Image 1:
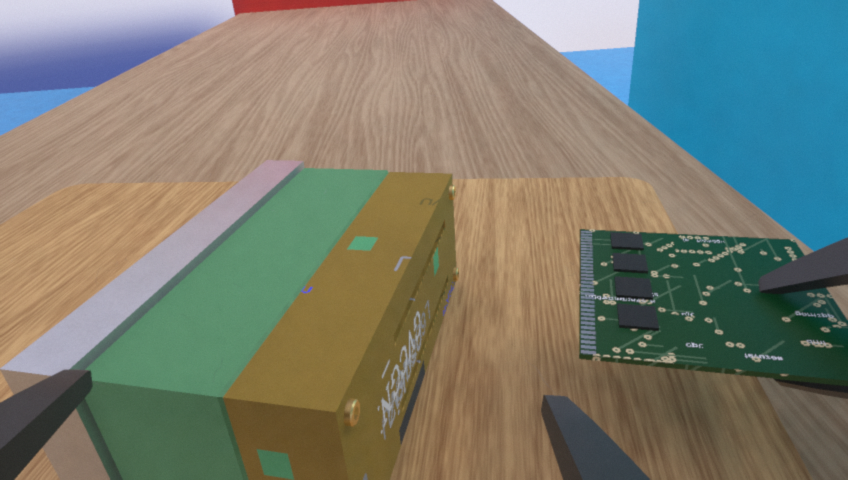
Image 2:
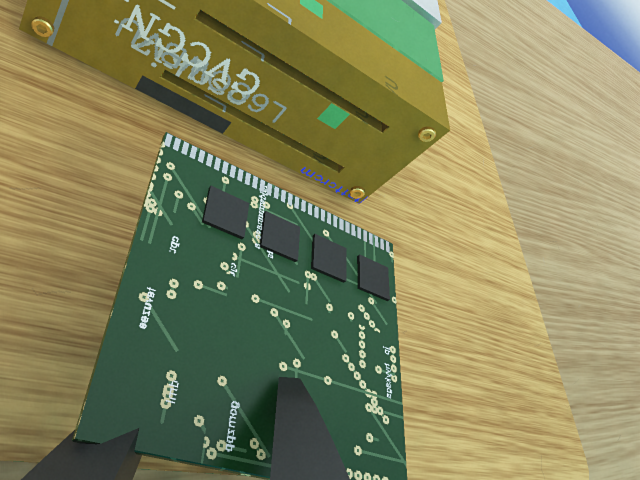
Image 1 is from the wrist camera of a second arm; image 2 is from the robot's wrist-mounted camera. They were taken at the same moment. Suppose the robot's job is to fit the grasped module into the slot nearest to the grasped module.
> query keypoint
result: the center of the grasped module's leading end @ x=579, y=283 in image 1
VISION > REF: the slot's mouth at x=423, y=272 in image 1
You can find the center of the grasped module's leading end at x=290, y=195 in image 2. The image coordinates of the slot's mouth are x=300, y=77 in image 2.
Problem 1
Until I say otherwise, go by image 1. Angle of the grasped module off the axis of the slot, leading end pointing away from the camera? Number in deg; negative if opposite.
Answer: 0.2

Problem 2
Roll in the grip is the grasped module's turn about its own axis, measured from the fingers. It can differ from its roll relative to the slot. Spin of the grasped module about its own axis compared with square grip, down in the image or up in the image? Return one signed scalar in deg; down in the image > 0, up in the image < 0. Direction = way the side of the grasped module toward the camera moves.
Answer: -31.5

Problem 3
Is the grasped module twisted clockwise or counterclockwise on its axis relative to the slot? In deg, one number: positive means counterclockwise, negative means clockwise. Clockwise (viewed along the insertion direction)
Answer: 0.0

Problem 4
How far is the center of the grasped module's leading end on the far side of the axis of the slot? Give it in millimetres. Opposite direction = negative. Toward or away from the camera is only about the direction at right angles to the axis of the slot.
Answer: -1
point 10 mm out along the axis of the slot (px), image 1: x=454, y=274
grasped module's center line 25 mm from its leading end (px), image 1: x=669, y=289
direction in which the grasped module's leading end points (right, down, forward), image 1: [-0.97, -0.06, 0.23]
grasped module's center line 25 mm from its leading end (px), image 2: x=283, y=279
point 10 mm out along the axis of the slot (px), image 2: x=298, y=99
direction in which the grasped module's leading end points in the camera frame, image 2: [0.03, -0.80, 0.60]
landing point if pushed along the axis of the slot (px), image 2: x=299, y=76
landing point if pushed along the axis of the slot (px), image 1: x=423, y=272
